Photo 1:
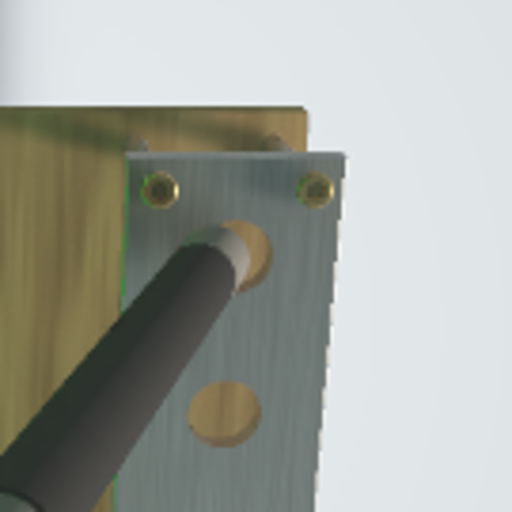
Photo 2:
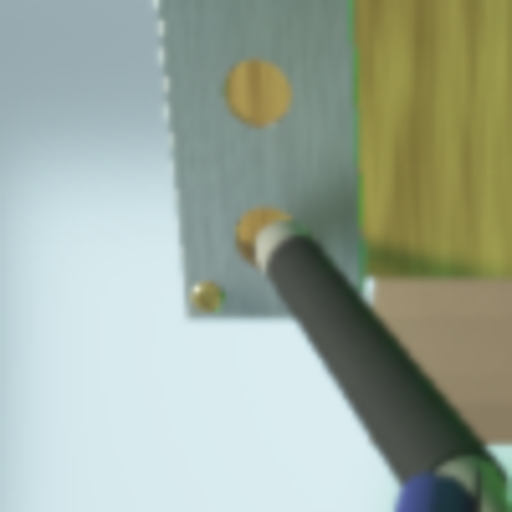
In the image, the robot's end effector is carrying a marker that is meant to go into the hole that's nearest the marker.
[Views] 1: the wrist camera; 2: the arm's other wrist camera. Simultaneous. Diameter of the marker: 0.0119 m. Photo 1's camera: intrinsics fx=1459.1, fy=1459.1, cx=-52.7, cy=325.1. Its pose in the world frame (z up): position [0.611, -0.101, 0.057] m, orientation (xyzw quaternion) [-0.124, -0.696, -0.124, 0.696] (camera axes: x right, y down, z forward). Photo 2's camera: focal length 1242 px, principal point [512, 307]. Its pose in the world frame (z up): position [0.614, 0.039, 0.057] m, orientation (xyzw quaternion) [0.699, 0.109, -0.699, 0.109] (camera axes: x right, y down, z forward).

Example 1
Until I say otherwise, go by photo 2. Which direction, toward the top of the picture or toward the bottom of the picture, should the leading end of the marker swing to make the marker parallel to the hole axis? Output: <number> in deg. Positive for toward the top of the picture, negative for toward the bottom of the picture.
0

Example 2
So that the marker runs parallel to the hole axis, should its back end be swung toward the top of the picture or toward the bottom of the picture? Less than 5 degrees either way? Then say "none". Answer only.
none

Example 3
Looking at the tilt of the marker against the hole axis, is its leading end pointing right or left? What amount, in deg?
Left, 21 degrees

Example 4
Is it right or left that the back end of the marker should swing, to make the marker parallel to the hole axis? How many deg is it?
Left, 21 degrees

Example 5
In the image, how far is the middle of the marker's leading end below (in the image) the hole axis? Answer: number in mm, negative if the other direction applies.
+1

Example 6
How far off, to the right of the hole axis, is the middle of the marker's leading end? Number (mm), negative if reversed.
+4

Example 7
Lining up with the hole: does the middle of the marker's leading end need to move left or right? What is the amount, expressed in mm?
Left, 4 mm
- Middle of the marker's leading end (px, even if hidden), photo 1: [215, 257]
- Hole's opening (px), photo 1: [235, 257]
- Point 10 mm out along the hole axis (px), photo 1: [246, 274]
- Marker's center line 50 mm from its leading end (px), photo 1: [147, 347]
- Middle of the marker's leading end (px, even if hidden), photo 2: [283, 247]
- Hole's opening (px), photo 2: [266, 238]
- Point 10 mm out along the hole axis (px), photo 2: [257, 252]
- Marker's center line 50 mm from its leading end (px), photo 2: [341, 326]
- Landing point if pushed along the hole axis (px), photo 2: [286, 243]
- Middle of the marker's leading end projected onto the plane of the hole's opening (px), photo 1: [212, 252]

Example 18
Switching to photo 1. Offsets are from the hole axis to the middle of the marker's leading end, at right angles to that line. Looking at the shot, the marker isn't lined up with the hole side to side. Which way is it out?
Left
